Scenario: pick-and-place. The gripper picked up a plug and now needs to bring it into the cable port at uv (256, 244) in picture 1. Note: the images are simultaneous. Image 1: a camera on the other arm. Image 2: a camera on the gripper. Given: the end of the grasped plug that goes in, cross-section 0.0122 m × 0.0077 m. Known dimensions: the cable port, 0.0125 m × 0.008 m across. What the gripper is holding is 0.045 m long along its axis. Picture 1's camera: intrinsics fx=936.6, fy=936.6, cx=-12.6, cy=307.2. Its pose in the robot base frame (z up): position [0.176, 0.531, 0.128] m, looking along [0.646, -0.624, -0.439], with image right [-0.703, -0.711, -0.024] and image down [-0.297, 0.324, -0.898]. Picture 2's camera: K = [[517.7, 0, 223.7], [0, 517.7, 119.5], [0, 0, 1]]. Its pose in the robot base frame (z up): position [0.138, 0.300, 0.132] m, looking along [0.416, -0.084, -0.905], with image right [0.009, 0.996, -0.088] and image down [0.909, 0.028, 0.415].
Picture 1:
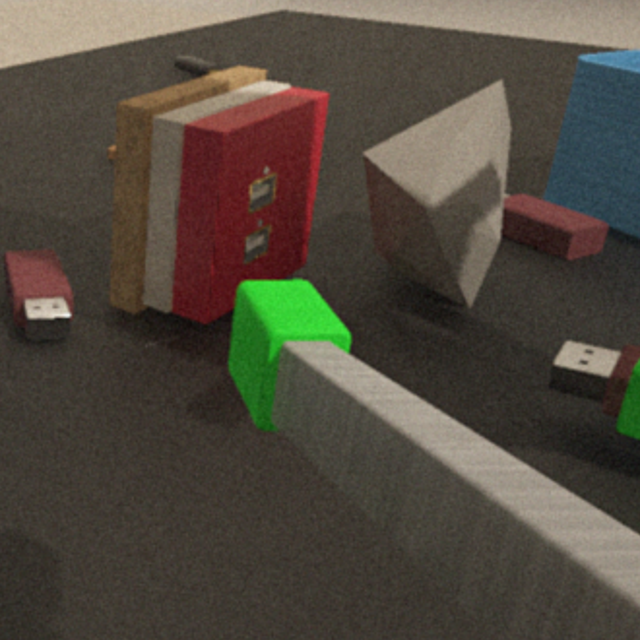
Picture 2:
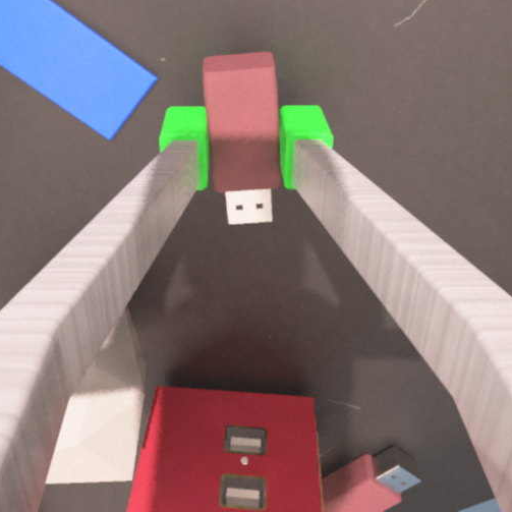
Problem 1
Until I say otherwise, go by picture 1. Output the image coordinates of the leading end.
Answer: (557, 364)

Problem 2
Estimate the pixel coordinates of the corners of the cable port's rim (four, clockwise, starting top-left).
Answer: (246, 237), (269, 226), (266, 250), (244, 263)

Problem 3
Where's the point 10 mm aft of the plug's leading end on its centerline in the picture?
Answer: (604, 375)

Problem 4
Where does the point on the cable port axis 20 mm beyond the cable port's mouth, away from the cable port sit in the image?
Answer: (319, 262)

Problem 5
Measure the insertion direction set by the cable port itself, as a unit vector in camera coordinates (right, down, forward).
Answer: [-0.70, -0.30, 0.65]

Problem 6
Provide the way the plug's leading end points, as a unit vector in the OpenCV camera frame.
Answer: [-0.75, -0.23, 0.62]

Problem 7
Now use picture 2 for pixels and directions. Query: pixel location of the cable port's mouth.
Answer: (245, 440)

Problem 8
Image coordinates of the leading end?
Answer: (250, 214)

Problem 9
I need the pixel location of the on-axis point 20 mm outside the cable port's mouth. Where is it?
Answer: (246, 398)

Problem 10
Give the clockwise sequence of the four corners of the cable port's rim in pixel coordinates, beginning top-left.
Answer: (227, 427), (264, 429), (264, 453), (225, 450)

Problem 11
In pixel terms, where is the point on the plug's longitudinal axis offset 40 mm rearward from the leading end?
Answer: (239, 82)

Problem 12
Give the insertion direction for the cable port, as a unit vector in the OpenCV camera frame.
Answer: [0.01, 0.91, 0.42]

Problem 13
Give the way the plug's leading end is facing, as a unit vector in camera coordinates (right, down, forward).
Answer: [0.09, 0.89, 0.45]

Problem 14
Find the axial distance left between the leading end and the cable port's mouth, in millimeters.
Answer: 83 mm

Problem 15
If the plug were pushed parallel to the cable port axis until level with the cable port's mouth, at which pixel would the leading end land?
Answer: (247, 415)

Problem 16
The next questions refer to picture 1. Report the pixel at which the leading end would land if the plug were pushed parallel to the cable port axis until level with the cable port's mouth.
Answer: (253, 271)

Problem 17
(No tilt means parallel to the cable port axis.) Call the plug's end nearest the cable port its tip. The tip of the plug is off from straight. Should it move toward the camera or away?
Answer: away

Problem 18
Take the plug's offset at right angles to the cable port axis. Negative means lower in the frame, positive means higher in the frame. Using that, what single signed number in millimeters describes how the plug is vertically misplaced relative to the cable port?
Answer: -8 mm

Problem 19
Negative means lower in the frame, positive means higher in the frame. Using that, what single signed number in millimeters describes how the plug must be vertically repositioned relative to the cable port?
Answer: +8 mm

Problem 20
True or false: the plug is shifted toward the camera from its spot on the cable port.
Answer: False

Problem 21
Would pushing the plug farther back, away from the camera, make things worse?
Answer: Yes

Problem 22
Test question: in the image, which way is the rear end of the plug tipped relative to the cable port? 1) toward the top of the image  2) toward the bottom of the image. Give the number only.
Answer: 1

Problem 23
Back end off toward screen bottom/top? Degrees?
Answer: Toward screen top, 4°
